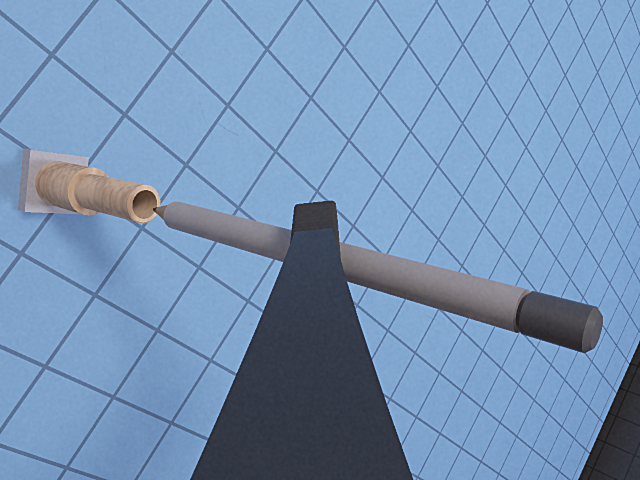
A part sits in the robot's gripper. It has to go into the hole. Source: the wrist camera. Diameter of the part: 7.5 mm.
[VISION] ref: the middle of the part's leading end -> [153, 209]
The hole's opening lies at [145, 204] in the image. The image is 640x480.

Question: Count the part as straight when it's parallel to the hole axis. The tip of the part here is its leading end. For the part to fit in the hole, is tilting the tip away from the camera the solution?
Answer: No
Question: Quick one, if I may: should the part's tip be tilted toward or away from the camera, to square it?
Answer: Toward
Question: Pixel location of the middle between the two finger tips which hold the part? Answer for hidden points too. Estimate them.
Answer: [319, 245]
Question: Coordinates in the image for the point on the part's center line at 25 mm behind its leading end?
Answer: [211, 225]
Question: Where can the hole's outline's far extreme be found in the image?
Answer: [156, 207]
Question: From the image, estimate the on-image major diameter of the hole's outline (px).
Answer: 29 px
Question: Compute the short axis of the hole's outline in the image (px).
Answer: 25 px
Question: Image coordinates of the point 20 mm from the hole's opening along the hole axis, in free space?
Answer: [190, 215]
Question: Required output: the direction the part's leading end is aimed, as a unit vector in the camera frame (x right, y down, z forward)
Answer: [-0.76, -0.19, 0.62]
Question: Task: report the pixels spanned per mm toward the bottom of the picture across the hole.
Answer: 3.5
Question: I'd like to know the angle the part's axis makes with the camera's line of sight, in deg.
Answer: 35°
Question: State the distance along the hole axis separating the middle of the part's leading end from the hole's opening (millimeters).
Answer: 4.8 mm
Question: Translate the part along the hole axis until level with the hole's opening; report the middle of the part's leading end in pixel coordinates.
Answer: [143, 206]
